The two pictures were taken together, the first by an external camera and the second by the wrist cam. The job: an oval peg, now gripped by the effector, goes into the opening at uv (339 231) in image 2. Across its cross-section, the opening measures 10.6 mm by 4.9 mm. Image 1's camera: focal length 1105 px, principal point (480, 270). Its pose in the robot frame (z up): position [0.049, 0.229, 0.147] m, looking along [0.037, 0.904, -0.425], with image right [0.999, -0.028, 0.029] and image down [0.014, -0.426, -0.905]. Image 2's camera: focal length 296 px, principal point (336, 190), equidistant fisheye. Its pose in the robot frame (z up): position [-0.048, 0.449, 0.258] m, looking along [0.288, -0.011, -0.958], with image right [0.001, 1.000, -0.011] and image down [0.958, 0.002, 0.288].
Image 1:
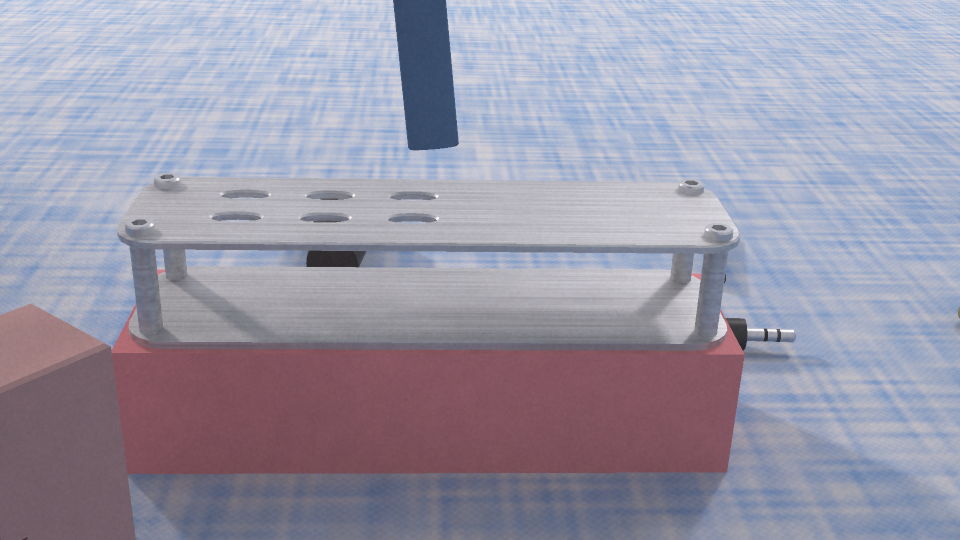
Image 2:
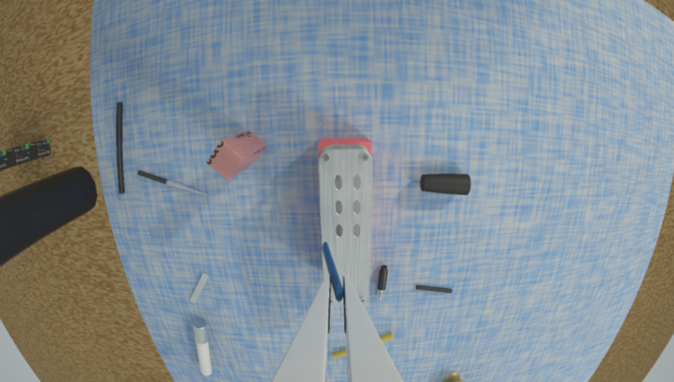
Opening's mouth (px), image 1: (412, 218)
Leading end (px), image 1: (433, 147)
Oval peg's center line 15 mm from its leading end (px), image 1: (426, 72)
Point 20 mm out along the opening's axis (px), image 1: (412, 128)
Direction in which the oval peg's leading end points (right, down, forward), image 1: [0.08, 0.96, 0.28]
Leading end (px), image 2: (325, 248)
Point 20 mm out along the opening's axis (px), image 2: (338, 243)
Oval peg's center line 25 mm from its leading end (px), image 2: (329, 262)
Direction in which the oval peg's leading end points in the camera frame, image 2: [-0.15, -0.18, 0.97]
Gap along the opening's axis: 19.2 mm
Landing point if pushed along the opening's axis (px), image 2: (326, 236)
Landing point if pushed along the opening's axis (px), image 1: (432, 235)
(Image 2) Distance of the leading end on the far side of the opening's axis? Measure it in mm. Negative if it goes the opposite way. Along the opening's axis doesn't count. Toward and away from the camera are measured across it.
5.0
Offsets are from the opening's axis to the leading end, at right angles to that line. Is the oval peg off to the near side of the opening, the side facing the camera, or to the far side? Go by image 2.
far
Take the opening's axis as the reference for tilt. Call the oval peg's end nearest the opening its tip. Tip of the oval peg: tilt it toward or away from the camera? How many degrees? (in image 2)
Toward, 7°
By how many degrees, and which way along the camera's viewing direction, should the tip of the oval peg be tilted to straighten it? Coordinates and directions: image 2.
7° toward the camera
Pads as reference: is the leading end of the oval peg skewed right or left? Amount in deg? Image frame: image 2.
8 deg left
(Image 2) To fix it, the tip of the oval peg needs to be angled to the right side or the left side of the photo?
It needs to be angled to the right side.
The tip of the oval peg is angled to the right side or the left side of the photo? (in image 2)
It is angled to the left side.
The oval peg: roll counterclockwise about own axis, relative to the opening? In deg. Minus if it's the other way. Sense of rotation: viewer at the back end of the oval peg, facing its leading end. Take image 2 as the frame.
-1
